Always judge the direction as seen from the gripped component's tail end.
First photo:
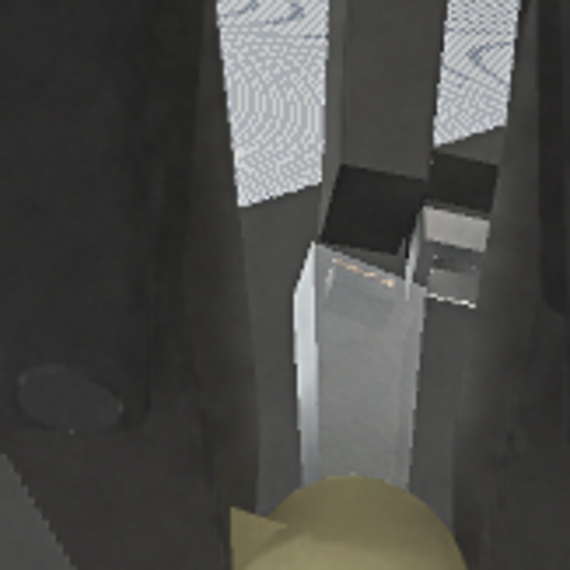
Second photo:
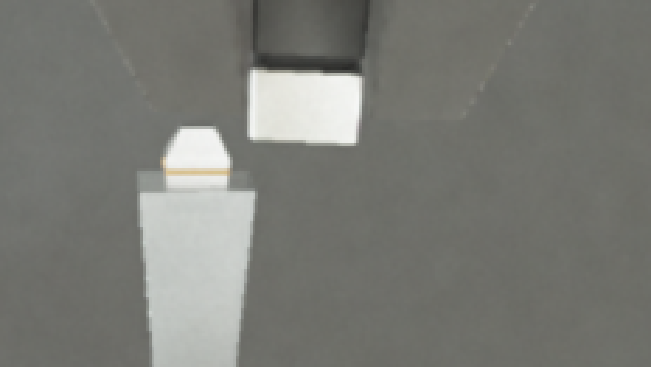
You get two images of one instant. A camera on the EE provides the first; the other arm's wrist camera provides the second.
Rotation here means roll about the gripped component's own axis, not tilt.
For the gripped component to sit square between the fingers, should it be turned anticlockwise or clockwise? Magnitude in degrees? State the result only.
anticlockwise, 19°
